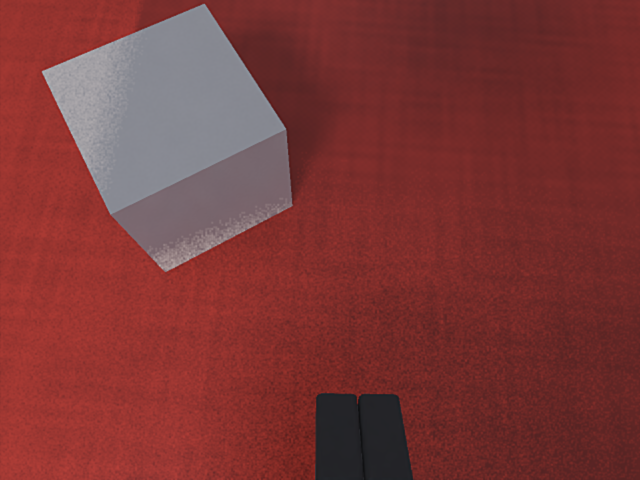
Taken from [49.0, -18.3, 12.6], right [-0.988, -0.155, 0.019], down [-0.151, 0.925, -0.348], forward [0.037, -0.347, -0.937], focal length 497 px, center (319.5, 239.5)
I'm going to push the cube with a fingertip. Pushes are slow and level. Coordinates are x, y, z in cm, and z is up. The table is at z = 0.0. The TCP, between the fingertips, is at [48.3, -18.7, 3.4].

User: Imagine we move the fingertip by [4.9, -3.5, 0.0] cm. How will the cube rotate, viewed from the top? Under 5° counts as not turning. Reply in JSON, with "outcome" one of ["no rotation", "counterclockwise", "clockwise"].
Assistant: {"outcome": "clockwise"}
